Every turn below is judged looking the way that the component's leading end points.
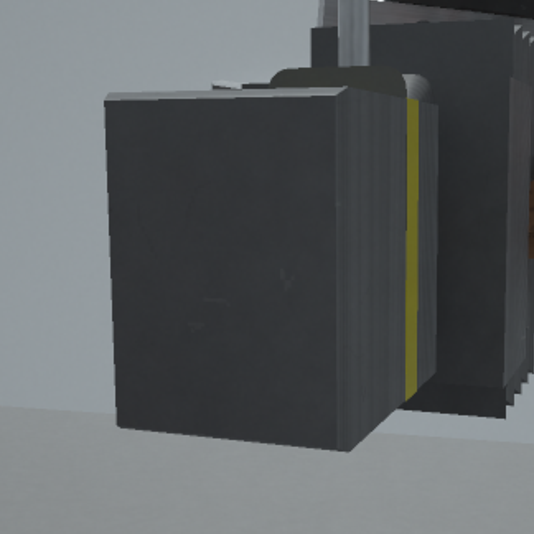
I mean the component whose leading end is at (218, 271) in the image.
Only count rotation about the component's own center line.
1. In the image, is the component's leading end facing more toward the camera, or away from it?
Toward
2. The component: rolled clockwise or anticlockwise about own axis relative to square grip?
Clockwise
